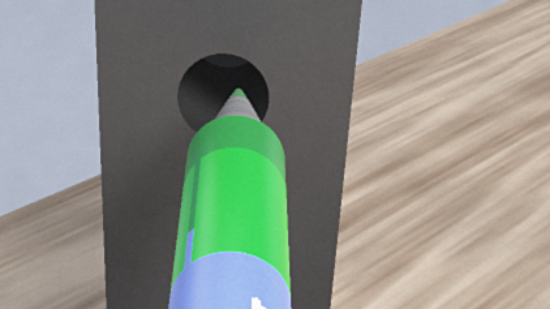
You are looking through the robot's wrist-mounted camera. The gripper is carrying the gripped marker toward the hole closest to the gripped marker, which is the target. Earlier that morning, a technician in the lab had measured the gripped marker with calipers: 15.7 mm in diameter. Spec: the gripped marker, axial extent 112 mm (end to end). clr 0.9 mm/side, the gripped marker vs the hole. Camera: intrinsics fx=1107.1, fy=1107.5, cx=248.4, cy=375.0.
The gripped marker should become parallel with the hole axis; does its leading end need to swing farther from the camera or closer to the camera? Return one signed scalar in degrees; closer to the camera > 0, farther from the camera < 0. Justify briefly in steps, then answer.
Leading end at (238,93)
50 mm back along its center line: (233,227)
If it were straight, that would be at (233,227)
The difference has a component of 0.0 px closer to the camera
At about 6.13 px/mm, that's 0.0 / 6.13 = 0.0 mm
Its rear end leans asin(0.0 / 50) = 0° that way
Final answer: 0

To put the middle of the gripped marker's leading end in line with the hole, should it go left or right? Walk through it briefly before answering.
Leading end at (238,93), hole at (223,98)
Gap along the axis ≈ 8.5 mm
Pushed straight in, it lands at (239,75)
Its miss has a component of 14.7 px right
Scale that way ≈ 5.32 px/mm
Offset = 14.7 / 5.32 = 2.8 mm
Final answer: Left

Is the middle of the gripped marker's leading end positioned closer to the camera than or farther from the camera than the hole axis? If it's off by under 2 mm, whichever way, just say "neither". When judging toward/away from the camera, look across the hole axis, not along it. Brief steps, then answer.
Leading end at (238,93), hole at (223,98)
Gap along the axis ≈ 8.5 mm
Pushed straight in, it lands at (239,75)
Its miss has a component of 24.0 px closer to the camera
Scale that way ≈ 5.1 px/mm
Offset = 24.0 / 5.1 = 4.7 mm
Final answer: Closer

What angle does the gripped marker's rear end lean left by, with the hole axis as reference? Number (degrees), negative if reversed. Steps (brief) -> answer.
Leading end at (238,93)
50 mm back along its center line: (233,227)
If it were straight, that would be at (233,227)
The difference has a component of 0.0 px right
At about 6.93 px/mm, that's 0.0 / 6.93 = 0.0 mm
Its rear end leans asin(0.0 / 50) = 0° that way
Final answer: 0

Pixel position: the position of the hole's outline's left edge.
(177,95)

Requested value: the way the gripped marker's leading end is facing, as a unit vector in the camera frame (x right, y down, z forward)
[0.01, -0.59, 0.81]

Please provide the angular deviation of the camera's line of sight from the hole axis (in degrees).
22

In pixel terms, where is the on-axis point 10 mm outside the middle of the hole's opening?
(221,119)

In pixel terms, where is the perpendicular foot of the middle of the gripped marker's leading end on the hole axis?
(222,116)
